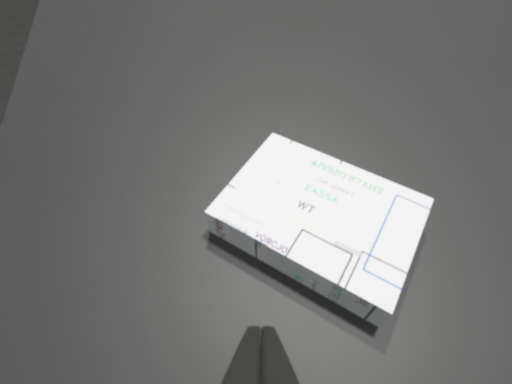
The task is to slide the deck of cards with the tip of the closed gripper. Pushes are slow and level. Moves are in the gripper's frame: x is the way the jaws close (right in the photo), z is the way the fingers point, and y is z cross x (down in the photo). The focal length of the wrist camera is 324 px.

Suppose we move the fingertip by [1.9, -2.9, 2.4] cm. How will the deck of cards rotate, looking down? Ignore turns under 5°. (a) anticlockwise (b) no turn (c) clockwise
b

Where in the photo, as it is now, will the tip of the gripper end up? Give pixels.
[304, 240]

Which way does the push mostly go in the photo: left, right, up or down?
up

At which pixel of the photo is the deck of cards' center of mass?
[317, 215]

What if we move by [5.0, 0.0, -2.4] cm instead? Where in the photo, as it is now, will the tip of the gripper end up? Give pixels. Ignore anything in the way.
[432, 374]
